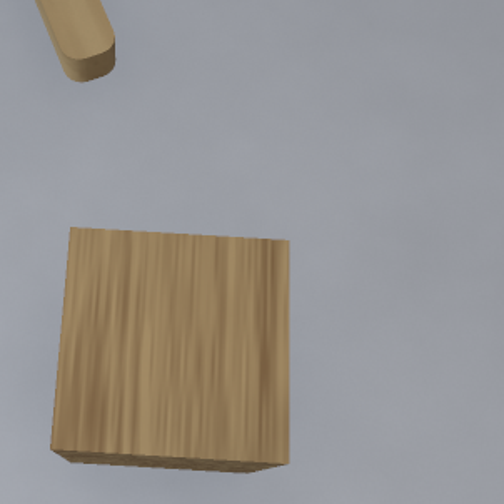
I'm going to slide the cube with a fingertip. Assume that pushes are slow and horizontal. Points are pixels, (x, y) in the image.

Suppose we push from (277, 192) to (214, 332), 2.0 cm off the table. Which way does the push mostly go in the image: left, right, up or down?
down

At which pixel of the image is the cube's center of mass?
(168, 363)

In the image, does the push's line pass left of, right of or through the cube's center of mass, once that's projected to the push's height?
Right of it

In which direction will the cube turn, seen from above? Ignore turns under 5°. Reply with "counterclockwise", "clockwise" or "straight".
clockwise
